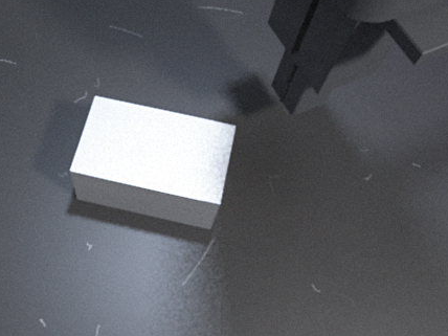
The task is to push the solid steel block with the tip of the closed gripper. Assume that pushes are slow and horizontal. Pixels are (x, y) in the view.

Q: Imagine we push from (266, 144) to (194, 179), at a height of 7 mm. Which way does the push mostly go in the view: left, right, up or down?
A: left

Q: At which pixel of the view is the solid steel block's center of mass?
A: (153, 163)

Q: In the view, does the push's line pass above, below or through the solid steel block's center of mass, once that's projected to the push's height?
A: Below it

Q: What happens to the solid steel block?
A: It slides, and turns clockwise by about 10° (seen from above).
